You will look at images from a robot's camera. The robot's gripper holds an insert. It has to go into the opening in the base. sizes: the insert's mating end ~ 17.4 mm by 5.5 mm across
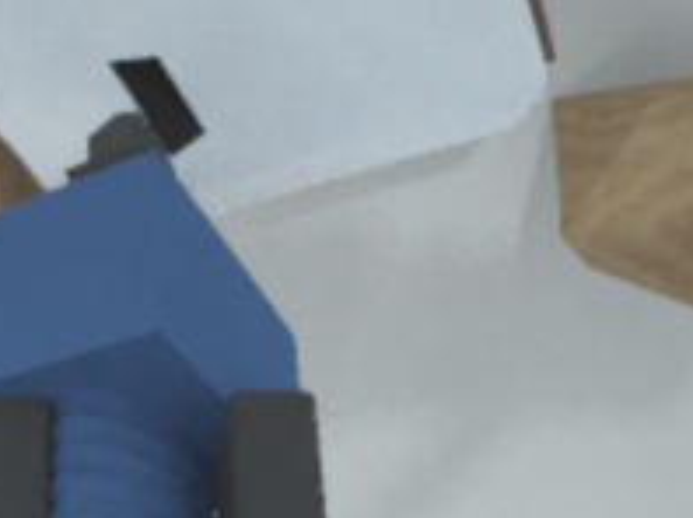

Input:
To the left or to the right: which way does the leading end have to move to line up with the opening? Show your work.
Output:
Leading end at (142, 130), opening at (161, 103)
Gap along the axis ≈ 4.6 mm
Pushed straight in, it lands at (144, 109)
Its miss has a component of 16.7 px to the left
Scale that way ≈ 7.4 px/mm
Offset = 16.7 / 7.4 = 2.3 mm
Final answer: right

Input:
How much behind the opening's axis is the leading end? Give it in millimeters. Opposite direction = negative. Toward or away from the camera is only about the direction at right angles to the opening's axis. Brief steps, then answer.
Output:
Leading end at (142, 130), opening at (161, 103)
Gap along the axis ≈ 4.6 mm
Pushed straight in, it lands at (144, 109)
Its miss has a component of 8.1 px away from the viewer
Scale that way ≈ 5.7 px/mm
Offset = 8.1 / 5.7 = 1.4 mm
Final answer: 1.4

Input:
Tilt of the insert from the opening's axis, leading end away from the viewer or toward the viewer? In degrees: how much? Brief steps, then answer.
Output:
Leading end at (142, 130)
50 mm back along its center line: (141, 471)
If it were straight, that would be at (107, 453)
The difference has a component of 16.7 px away from the viewer
At about 4.98 px/mm, that's 16.7 / 4.98 = 3.4 mm
Its tail end leans asin(3.4 / 50) = 4° that way, so its leading end points toward the viewer
Final answer: 4 degrees toward

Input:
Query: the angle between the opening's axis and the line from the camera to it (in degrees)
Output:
38

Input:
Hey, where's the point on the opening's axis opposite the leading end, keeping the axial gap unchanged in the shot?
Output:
(159, 124)
